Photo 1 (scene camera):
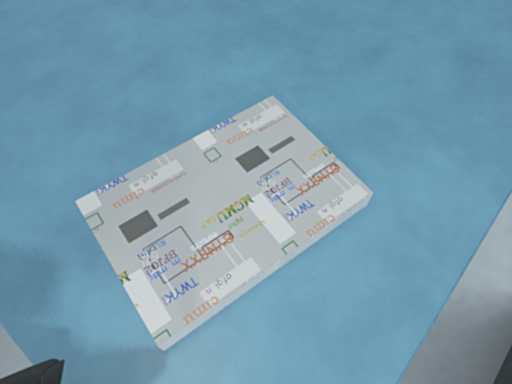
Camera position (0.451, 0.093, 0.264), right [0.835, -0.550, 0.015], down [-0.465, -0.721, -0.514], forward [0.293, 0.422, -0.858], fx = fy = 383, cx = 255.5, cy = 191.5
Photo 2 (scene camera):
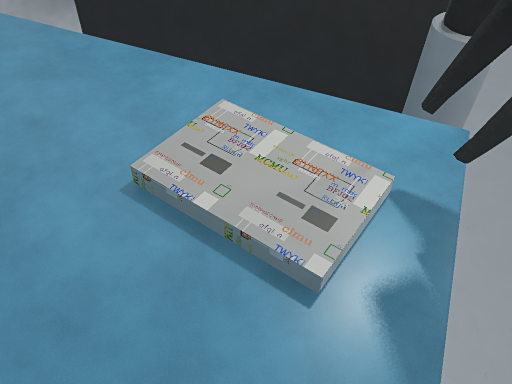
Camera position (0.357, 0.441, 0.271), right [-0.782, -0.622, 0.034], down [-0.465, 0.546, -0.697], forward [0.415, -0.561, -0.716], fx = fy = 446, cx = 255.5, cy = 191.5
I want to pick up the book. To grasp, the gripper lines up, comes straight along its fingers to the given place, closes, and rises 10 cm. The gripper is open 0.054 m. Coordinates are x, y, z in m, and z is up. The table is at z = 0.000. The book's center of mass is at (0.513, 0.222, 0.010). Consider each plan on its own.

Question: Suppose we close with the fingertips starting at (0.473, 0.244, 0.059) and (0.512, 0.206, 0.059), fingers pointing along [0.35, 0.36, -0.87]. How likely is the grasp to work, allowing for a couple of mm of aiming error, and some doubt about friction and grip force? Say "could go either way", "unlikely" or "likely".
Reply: unlikely

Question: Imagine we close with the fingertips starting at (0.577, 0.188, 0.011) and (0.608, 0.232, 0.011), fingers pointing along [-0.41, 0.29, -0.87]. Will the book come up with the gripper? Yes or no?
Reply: No
